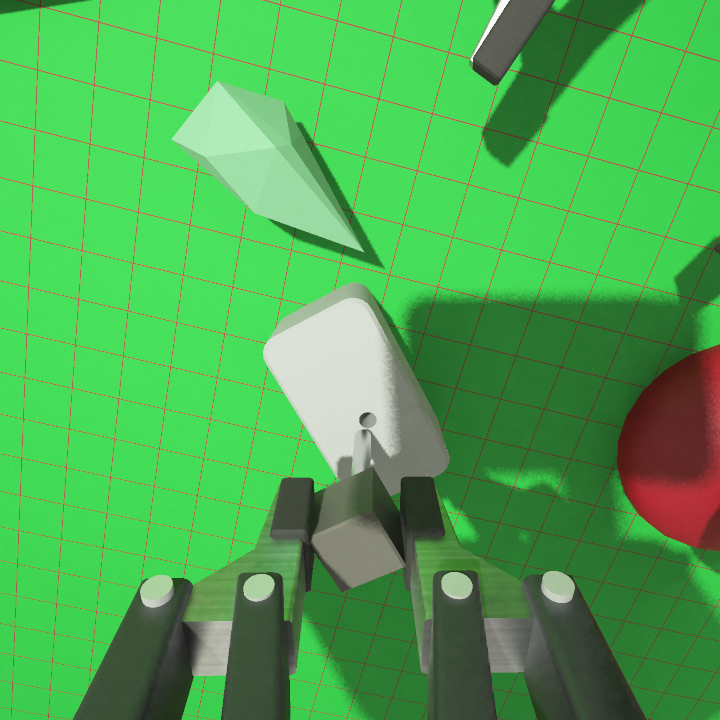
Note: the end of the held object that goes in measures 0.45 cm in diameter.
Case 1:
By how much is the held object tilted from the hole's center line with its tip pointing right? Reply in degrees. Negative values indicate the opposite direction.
1

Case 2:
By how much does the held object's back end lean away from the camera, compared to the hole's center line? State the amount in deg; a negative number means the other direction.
0

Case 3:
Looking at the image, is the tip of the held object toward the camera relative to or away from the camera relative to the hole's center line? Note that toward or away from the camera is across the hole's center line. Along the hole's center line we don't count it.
Away

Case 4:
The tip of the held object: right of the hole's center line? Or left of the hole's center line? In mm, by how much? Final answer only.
1.4 mm left

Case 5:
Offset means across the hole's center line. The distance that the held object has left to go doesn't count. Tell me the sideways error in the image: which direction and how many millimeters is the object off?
Left, 1.4 mm
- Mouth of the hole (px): (367, 420)
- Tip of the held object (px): (362, 437)
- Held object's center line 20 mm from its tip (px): (360, 477)
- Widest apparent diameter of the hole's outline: 17 px
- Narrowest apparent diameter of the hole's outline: 16 px
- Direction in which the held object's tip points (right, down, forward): [0.03, -0.32, 0.95]
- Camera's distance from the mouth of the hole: 13.7 cm
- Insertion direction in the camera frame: [0.01, -0.31, 0.95]
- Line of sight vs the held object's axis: 27°
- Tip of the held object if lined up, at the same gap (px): (368, 424)
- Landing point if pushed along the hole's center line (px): (362, 433)
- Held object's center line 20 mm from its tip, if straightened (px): (362, 477)
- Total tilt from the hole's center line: 1°
